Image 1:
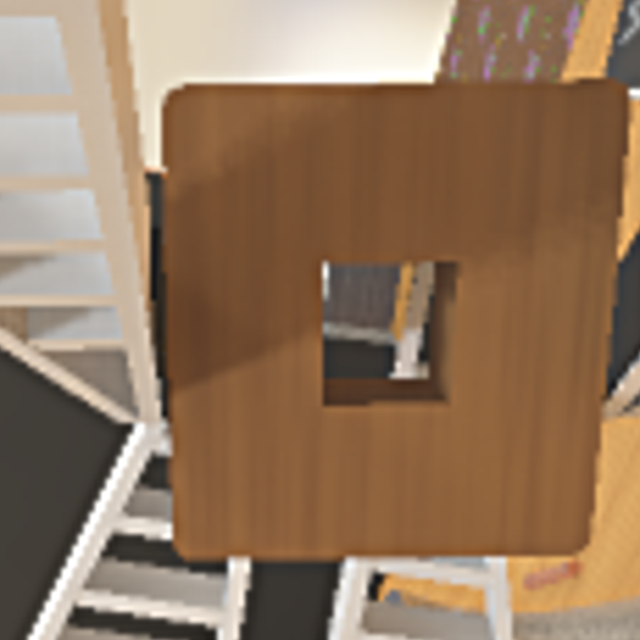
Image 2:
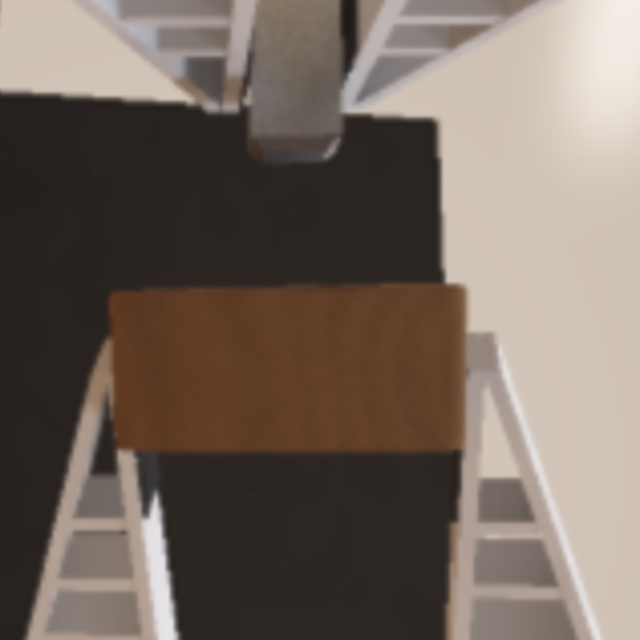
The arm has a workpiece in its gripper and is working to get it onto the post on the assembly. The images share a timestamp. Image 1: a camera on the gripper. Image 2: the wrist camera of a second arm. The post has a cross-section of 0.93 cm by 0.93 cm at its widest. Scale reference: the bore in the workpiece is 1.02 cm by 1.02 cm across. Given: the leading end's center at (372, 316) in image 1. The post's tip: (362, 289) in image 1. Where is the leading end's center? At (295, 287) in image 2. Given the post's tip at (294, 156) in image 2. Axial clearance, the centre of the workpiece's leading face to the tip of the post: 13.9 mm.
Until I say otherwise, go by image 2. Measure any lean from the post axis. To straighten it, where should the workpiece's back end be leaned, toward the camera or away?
It should be leaned toward the camera.
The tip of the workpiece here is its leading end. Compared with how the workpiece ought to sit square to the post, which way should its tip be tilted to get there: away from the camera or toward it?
Away from the camera
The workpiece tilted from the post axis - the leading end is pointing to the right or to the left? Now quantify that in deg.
0 deg
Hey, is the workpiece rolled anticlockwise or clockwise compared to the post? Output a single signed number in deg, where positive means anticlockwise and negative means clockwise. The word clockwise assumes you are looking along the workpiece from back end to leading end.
7
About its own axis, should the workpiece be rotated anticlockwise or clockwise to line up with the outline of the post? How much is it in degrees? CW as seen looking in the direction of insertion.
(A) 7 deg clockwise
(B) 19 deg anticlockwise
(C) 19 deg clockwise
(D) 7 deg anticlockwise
A
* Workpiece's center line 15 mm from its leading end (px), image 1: (388, 334)
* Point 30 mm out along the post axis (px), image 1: (386, 358)
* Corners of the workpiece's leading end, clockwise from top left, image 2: (105, 292), (168, 289), (446, 283), (468, 285)
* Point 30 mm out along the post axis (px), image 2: (297, 435)
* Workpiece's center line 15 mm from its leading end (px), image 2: (296, 424)
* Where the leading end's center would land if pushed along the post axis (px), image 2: (294, 157)
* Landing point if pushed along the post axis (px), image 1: (362, 287)
